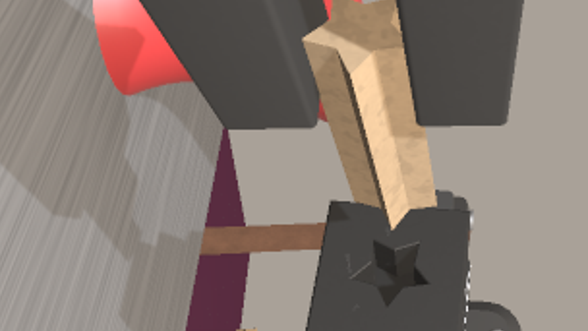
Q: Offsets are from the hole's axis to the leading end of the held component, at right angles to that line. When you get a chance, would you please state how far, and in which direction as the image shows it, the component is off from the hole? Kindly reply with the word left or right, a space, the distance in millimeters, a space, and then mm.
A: right 1.8 mm

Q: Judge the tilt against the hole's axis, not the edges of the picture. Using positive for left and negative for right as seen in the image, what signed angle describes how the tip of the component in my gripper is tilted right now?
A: -4°

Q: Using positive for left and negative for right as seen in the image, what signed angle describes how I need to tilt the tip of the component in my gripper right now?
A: 4°
